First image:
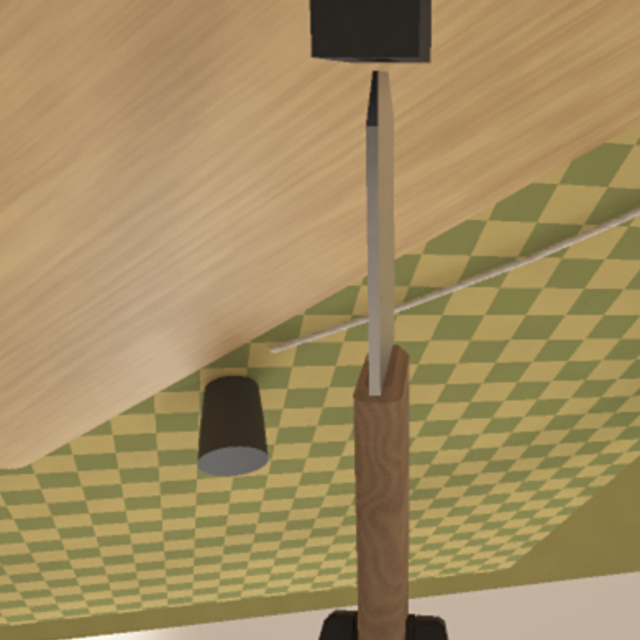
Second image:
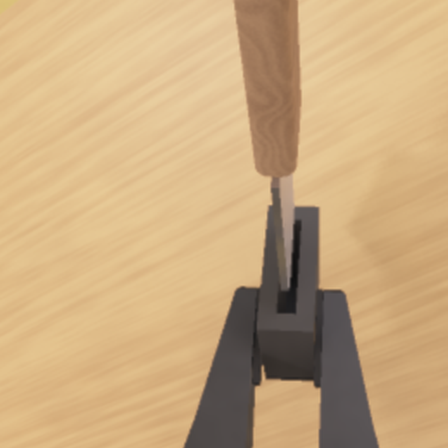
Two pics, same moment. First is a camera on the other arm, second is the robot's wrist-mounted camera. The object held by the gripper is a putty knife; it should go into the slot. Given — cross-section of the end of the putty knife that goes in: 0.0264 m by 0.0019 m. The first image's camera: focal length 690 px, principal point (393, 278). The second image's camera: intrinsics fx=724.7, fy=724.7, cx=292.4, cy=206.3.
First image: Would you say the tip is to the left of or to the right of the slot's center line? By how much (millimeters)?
0 mm
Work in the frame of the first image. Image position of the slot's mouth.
(380, 60)
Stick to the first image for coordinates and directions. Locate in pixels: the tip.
(380, 71)
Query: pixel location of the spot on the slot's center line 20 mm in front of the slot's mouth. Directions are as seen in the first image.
(381, 182)
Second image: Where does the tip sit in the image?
(289, 261)
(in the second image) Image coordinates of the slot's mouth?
(289, 264)
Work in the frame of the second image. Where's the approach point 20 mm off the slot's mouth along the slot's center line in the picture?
(286, 224)
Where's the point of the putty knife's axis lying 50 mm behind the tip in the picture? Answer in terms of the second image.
(279, 144)
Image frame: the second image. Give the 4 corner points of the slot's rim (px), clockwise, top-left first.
(283, 219), (301, 219), (296, 314), (276, 313)
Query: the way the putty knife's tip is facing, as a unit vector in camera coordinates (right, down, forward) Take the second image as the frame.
[0.04, 0.57, 0.82]
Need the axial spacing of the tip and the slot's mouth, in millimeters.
2 mm
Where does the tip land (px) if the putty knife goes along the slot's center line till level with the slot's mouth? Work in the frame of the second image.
(289, 264)
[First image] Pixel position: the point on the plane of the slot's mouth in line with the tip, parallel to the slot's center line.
(380, 60)
